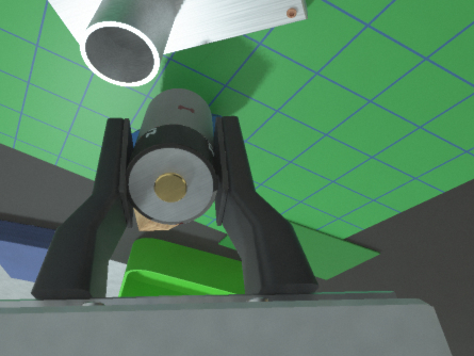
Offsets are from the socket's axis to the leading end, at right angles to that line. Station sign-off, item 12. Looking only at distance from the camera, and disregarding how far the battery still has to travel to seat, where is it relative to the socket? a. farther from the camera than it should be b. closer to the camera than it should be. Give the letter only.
a
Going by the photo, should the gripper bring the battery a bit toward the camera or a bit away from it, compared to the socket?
A bit toward the camera, 6.8 mm.
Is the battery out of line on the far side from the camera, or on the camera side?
On the far side from the camera, 6.8 mm.
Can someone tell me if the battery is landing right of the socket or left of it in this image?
It's landing right of it.
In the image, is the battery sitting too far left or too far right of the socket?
Right
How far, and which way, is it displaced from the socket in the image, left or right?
29.7 mm right
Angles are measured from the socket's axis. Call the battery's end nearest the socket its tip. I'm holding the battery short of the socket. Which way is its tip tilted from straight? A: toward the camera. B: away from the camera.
B
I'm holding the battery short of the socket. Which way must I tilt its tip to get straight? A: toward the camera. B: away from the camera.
A
